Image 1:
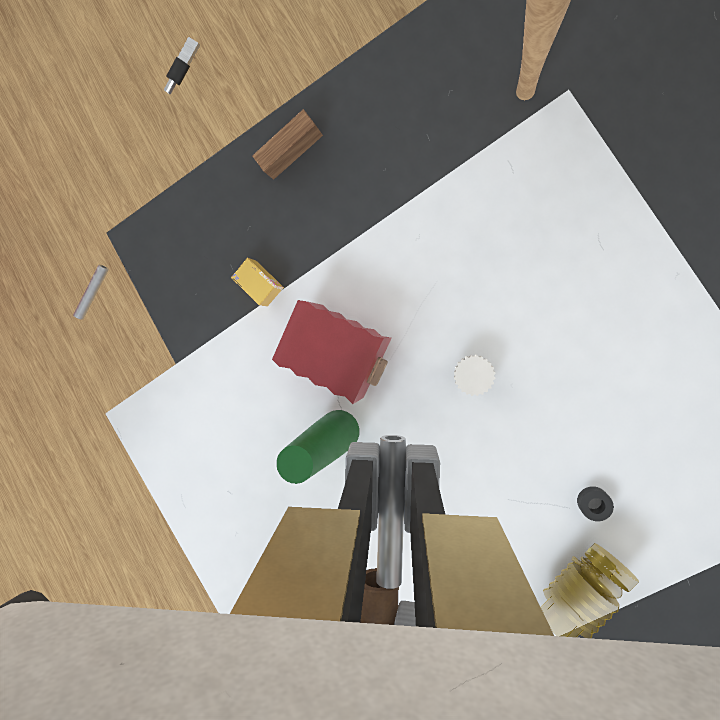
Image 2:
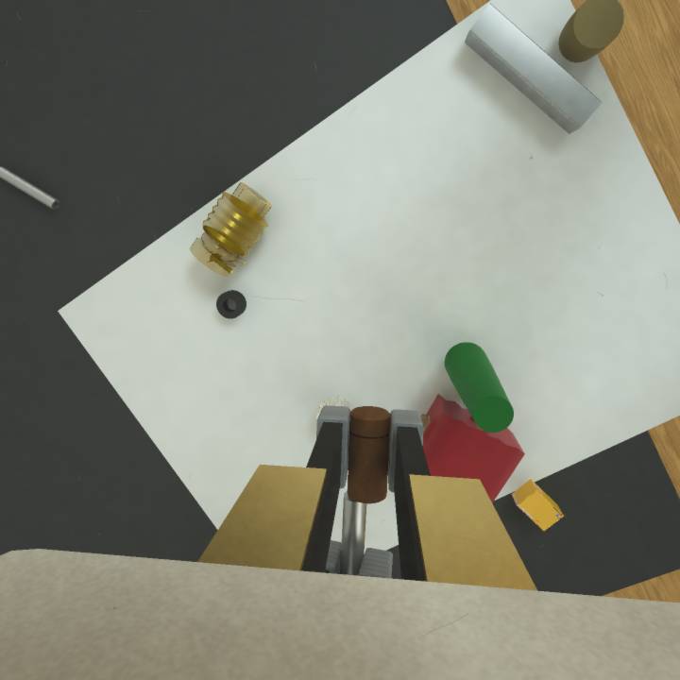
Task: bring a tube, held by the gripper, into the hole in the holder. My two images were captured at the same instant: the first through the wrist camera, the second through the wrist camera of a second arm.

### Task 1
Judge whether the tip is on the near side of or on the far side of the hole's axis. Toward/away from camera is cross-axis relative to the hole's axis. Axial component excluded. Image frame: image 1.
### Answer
Near side

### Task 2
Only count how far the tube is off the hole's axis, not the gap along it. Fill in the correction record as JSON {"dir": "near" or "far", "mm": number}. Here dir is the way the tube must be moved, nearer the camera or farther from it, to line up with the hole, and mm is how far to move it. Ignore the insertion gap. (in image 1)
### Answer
{"dir": "far", "mm": 1.8}

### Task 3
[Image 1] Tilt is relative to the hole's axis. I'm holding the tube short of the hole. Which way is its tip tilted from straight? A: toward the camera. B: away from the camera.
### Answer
A

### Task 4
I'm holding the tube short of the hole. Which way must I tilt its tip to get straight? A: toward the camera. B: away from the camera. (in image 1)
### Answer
B

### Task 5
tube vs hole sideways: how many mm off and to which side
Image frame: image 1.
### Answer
3.9 mm, right

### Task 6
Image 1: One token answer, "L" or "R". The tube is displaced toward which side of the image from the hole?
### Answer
R
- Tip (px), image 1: (389, 581)
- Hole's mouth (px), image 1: (377, 579)
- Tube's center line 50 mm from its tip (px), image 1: (393, 438)
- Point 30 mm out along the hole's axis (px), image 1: (378, 496)
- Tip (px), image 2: (355, 495)
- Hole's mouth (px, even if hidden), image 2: (366, 494)
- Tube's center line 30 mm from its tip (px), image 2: (351, 568)
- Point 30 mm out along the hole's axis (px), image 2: (363, 568)
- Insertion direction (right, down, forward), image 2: [0.03, -0.99, -0.16]
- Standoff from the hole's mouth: 0.0003 m
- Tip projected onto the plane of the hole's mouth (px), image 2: (355, 494)
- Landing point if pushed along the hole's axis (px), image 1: (389, 582)

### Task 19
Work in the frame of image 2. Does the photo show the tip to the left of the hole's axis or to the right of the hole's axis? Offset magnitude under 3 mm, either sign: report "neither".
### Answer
Left
